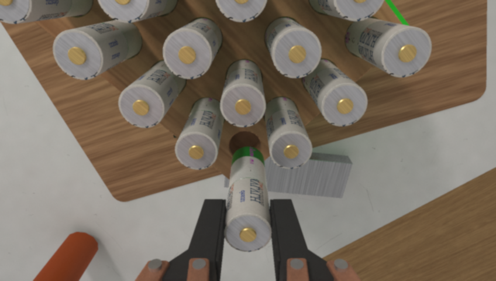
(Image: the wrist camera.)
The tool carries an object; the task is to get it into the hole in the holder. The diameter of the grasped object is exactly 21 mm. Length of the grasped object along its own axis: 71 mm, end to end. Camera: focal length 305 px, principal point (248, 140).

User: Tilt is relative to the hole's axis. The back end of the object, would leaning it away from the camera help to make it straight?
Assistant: Yes
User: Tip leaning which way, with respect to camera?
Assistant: Away from the camera.
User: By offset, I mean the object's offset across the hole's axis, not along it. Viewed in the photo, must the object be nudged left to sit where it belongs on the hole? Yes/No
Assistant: Yes
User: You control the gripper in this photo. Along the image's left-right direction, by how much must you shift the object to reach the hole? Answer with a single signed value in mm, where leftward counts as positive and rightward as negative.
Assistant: +2.1 mm
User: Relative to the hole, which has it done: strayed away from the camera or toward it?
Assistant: away
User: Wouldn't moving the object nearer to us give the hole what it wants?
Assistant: Yes
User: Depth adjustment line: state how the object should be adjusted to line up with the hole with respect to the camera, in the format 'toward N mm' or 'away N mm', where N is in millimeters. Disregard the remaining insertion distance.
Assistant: toward 4.7 mm
